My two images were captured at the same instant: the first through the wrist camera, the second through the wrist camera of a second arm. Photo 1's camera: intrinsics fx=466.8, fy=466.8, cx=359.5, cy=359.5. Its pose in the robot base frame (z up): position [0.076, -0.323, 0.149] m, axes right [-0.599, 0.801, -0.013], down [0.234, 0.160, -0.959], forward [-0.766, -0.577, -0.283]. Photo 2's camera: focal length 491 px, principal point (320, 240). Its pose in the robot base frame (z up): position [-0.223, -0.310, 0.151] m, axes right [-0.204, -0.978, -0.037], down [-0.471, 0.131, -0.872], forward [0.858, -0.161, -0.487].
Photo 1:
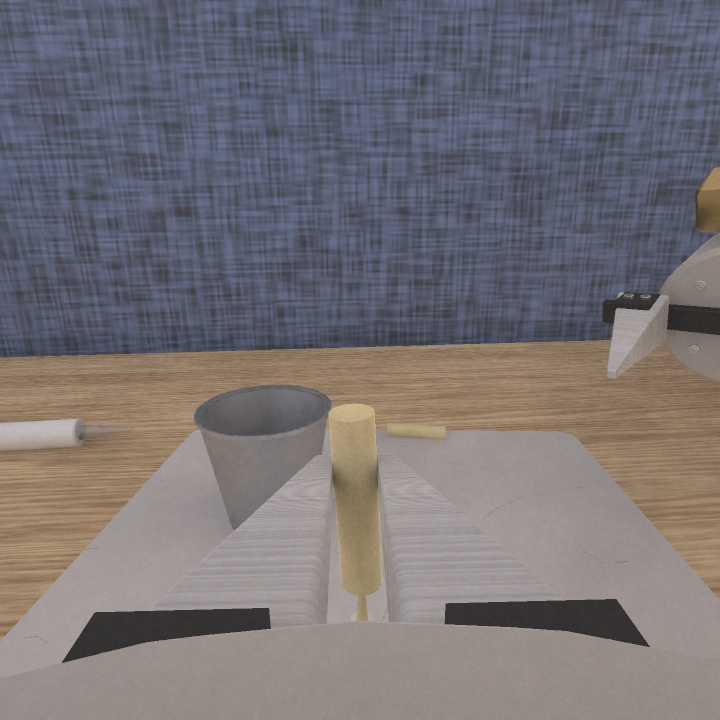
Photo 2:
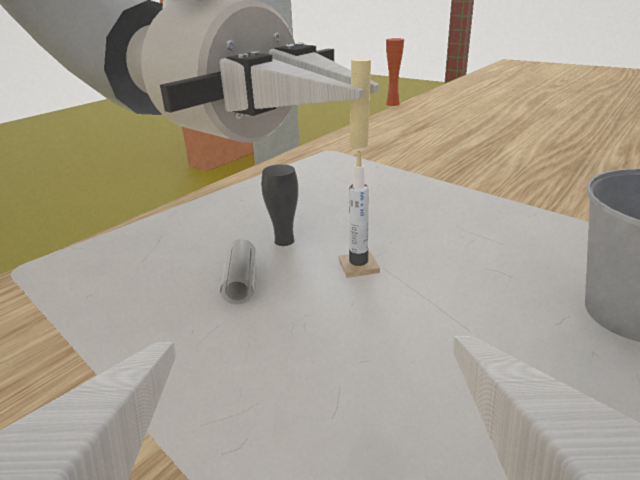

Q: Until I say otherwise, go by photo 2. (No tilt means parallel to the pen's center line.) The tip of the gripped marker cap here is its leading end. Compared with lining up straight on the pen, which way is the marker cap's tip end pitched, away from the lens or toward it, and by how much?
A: Toward the lens, 2°
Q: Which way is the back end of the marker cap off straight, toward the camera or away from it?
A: Away from the camera, by 2°.
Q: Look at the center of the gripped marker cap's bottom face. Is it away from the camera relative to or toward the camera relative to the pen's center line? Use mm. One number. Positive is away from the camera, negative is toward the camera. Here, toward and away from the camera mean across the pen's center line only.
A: 0.0
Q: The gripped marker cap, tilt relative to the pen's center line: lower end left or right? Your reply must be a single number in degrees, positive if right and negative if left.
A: -1
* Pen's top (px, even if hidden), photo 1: (361, 592)
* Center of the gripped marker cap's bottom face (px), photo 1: (361, 581)
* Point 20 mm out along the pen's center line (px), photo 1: (360, 516)
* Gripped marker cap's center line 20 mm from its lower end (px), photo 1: (357, 503)
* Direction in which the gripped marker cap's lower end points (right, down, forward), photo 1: [0.05, 0.96, 0.28]
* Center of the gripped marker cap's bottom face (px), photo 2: (358, 145)
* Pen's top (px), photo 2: (358, 151)
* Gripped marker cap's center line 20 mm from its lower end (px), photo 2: (359, 105)
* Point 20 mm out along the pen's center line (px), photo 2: (359, 112)
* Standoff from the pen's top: 3.1 mm
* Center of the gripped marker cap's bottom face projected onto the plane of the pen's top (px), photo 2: (358, 151)
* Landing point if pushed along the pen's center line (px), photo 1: (361, 592)
